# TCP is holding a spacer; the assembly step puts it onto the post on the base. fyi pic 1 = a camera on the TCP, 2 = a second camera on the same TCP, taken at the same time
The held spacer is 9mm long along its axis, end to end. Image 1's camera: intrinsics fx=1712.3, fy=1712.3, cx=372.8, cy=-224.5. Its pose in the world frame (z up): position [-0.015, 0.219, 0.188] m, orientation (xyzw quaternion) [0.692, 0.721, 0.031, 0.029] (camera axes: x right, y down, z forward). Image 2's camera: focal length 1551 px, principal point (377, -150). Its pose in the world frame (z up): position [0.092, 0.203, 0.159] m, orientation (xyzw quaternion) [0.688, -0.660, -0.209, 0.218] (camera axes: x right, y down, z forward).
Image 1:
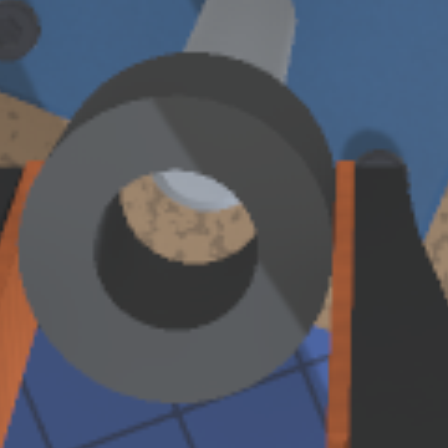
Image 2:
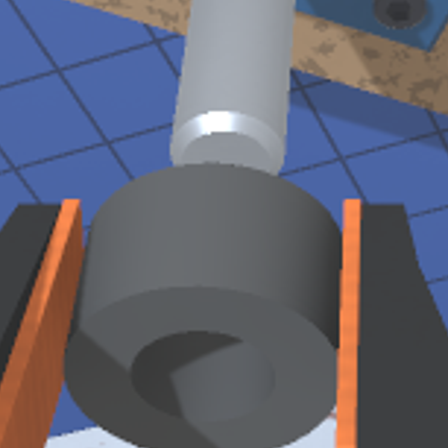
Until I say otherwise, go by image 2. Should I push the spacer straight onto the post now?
Yes. It's lined up and straight, so guide it straight on.
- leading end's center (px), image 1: (194, 191)
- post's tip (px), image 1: (206, 154)
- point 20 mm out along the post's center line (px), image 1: (166, 281)
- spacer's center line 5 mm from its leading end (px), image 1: (184, 221)
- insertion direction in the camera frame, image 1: [0.00, -0.09, 1.00]
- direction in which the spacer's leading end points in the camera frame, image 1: [0.00, -0.08, 1.00]
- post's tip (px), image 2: (226, 162)
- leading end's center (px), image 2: (216, 249)
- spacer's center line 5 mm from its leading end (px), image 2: (209, 316)
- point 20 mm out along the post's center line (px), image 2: (197, 432)
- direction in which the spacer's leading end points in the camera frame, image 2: [0.00, -0.58, 0.82]
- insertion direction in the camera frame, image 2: [0.00, -0.58, 0.82]
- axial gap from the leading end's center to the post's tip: 7 mm
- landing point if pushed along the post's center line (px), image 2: (226, 164)
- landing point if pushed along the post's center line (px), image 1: (207, 152)
